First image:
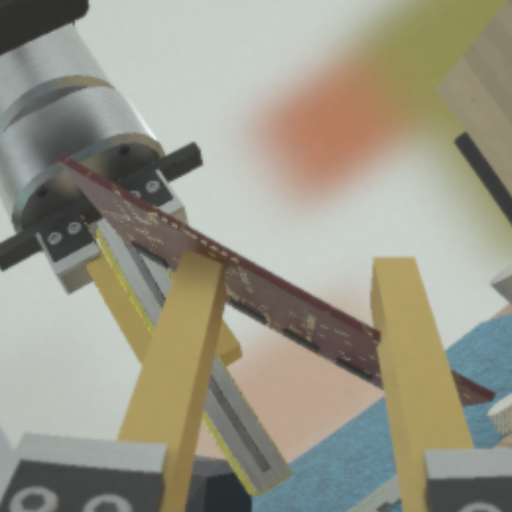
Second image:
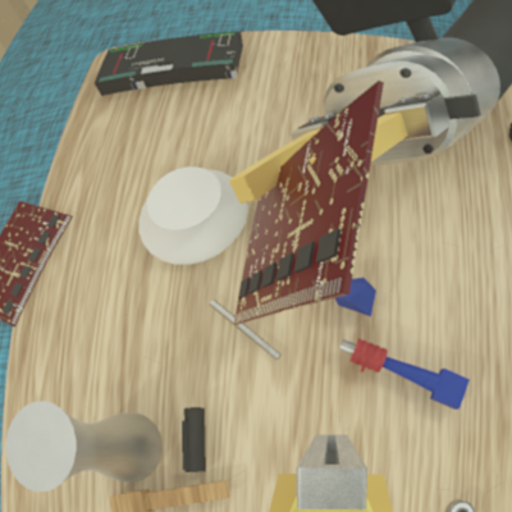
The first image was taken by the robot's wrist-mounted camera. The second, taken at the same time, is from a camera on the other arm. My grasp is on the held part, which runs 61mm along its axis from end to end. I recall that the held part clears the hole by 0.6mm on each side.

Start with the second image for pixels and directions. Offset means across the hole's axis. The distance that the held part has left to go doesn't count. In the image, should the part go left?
No
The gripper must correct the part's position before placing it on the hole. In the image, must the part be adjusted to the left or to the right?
To the right
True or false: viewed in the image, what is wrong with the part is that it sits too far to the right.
False
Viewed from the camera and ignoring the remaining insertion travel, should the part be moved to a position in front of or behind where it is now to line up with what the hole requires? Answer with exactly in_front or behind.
in_front
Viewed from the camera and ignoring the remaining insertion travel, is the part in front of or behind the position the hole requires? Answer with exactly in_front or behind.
behind
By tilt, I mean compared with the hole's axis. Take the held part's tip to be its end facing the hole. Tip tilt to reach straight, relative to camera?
2° toward the camera.
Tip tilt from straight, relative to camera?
2° away from the camera.
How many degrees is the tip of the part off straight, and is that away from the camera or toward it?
2°, away from the camera
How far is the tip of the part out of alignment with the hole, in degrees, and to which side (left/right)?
8 degrees, left
